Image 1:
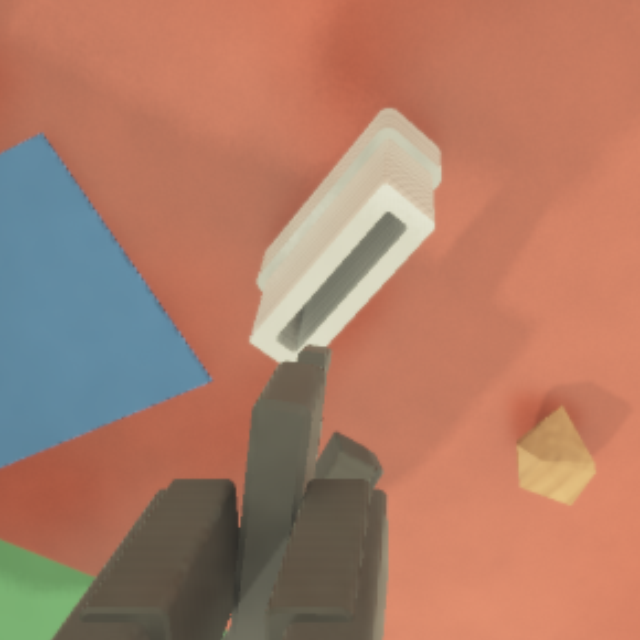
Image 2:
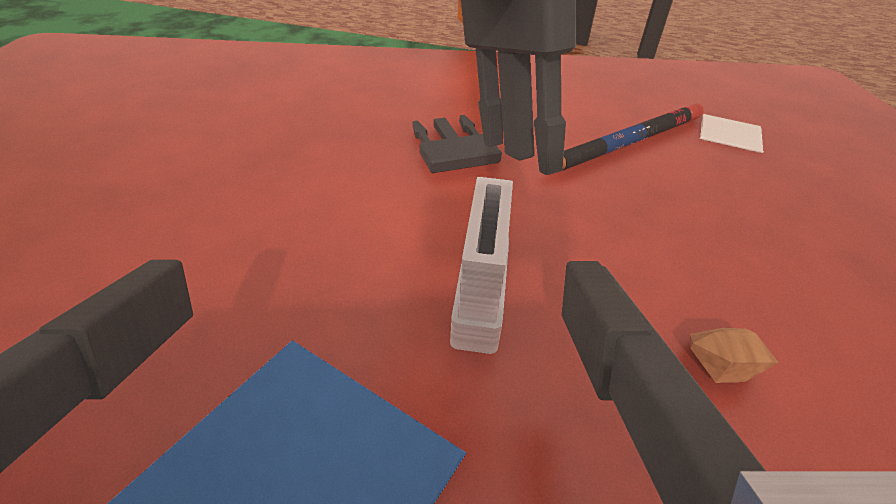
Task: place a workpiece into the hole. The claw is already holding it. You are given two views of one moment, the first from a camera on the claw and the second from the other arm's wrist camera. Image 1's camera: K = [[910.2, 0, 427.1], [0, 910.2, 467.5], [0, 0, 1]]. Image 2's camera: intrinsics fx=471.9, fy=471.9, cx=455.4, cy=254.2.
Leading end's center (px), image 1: [308, 432]
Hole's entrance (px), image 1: [338, 285]
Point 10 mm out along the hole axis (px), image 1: [335, 309]
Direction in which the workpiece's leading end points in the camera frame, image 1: [0.00, -0.36, 0.93]
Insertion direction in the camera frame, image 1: [-0.02, -0.61, 0.79]
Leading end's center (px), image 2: [519, 156]
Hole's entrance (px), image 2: [490, 216]
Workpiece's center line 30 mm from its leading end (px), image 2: [512, 29]
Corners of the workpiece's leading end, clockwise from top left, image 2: [483, 144], [498, 140], [563, 170], [546, 175]
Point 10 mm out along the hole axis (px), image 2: [493, 190]
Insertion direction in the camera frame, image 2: [-0.05, 0.73, 0.68]
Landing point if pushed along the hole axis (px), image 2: [505, 245]
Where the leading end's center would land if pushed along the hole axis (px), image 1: [321, 346]

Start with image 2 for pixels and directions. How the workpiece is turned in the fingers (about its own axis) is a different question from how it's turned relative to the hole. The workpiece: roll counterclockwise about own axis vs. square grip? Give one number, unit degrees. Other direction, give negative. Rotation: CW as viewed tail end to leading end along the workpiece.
-9.1

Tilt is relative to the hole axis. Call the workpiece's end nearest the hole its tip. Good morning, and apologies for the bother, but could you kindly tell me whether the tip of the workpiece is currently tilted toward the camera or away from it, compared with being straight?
Toward

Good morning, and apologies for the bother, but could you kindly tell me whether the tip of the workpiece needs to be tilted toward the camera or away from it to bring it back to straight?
Away

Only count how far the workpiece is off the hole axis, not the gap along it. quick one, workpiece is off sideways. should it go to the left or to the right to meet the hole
to the left

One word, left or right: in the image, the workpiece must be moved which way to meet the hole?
left

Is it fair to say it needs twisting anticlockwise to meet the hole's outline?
No

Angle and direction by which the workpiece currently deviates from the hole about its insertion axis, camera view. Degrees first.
31.8° counterclockwise

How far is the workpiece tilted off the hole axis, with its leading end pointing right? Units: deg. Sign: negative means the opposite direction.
11.5

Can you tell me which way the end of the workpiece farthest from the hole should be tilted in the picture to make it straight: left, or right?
Right

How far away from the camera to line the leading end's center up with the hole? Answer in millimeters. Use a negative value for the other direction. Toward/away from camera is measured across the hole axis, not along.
13

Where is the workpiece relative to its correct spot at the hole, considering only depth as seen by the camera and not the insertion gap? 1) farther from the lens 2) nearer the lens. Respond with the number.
2

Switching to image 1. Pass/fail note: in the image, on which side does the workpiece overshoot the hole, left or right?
Left
